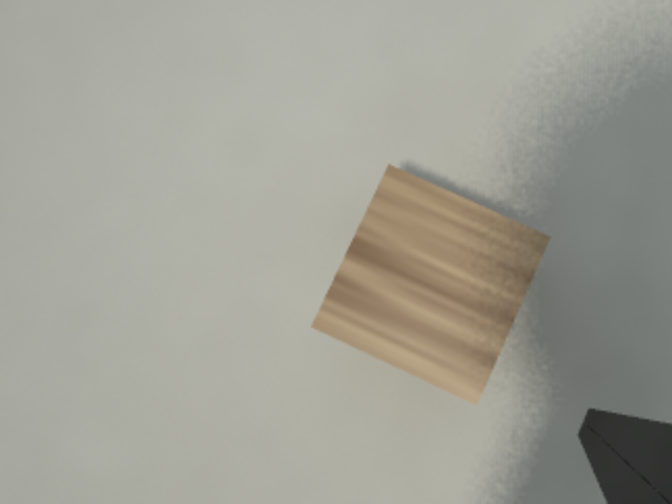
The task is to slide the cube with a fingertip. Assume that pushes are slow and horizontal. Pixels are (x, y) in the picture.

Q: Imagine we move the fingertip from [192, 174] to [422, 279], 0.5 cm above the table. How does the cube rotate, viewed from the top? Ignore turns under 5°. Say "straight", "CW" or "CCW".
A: straight
